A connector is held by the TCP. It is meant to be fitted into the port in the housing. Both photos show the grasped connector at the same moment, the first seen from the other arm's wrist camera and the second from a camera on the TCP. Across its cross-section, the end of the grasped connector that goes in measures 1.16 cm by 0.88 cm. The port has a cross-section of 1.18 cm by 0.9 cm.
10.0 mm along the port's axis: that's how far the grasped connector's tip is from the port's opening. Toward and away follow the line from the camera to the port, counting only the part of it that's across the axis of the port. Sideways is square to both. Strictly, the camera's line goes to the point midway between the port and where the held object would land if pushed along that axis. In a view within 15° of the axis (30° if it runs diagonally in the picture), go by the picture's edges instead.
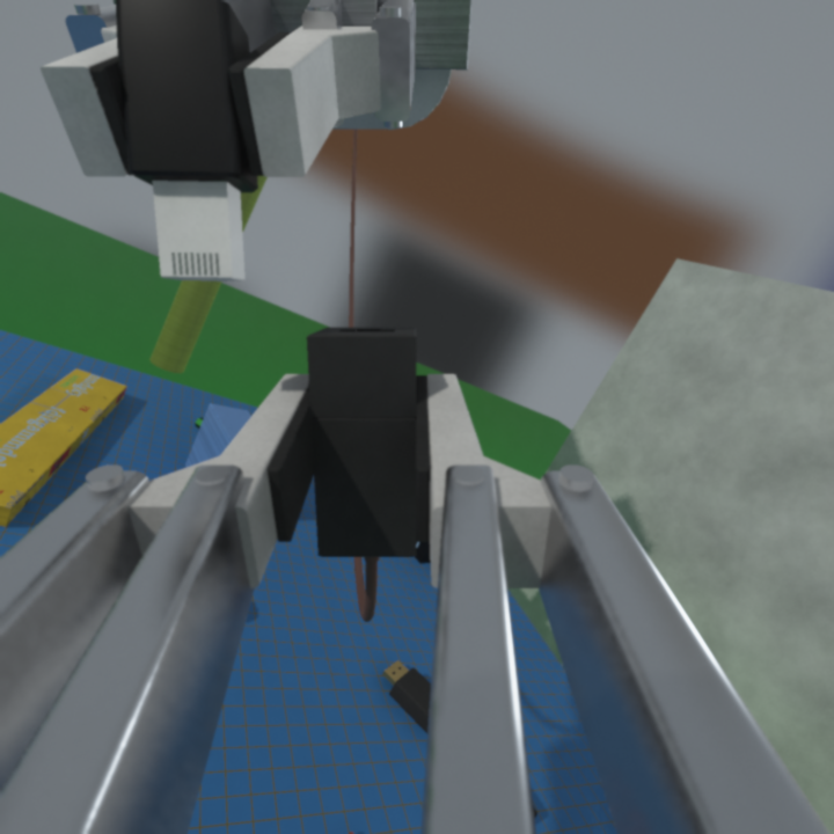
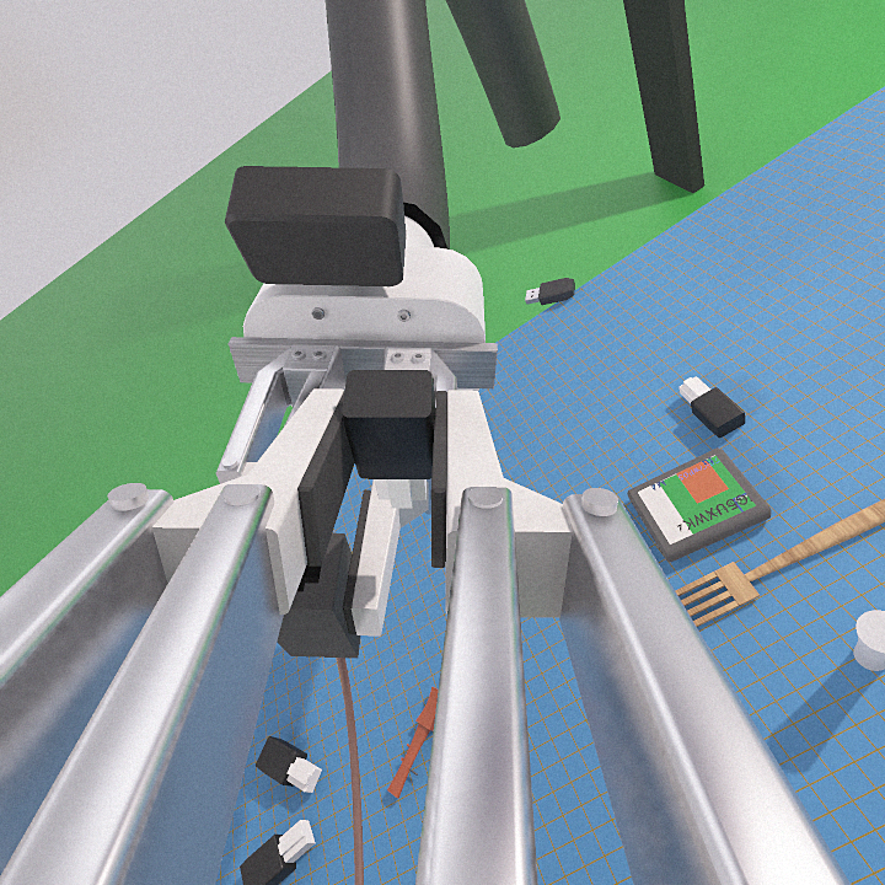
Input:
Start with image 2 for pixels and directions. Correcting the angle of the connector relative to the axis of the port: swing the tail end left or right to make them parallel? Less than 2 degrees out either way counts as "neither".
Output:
neither
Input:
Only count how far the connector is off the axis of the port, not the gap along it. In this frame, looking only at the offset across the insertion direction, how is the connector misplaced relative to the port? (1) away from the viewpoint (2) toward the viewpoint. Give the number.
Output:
1
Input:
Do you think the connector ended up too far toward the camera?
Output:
No
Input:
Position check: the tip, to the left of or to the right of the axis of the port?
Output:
right
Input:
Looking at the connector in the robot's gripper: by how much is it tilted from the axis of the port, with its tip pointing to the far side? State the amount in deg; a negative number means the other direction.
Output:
2
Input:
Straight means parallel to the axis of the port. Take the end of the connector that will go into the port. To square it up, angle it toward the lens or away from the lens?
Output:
Toward the lens
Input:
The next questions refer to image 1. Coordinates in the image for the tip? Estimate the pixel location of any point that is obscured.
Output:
(204, 279)
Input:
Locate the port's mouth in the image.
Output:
(366, 330)
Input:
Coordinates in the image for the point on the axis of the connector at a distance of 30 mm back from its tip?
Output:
(190, 82)
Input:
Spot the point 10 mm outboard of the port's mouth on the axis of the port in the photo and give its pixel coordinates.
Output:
(365, 281)
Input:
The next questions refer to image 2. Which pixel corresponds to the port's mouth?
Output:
(296, 569)
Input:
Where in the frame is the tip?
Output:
(403, 488)
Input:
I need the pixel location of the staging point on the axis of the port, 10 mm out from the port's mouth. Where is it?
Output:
(287, 553)
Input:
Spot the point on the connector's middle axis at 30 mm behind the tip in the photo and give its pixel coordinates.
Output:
(392, 419)
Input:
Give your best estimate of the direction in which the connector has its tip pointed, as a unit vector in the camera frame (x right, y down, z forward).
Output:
[0.01, 0.54, 0.84]
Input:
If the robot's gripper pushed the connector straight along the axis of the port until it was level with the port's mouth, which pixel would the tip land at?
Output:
(405, 507)
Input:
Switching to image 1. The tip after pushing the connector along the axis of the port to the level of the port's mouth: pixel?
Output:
(210, 338)
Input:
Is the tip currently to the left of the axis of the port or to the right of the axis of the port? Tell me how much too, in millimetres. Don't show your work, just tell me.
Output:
left, 29 mm
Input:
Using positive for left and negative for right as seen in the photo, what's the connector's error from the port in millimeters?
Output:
+29 mm
